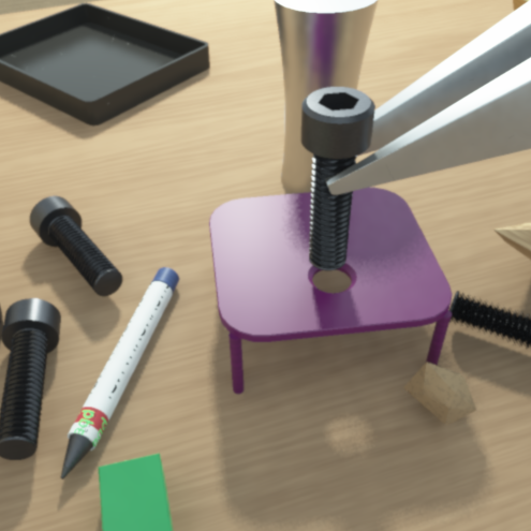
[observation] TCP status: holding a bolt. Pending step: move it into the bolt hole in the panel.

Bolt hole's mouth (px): (332, 275)
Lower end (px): (327, 259)
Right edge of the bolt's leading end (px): (344, 260)
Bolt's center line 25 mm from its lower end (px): (330, 211)
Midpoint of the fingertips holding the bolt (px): (322, 174)
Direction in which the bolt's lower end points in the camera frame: [0.04, 0.74, 0.67]
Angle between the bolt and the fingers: 70°
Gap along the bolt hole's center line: 7.3 mm
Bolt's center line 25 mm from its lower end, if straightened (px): (331, 211)
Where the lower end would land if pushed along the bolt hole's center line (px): (326, 272)
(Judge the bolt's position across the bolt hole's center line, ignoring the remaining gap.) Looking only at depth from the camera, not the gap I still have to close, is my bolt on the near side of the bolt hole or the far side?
It's on the far side.
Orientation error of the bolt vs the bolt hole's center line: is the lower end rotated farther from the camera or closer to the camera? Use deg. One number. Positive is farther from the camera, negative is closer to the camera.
0
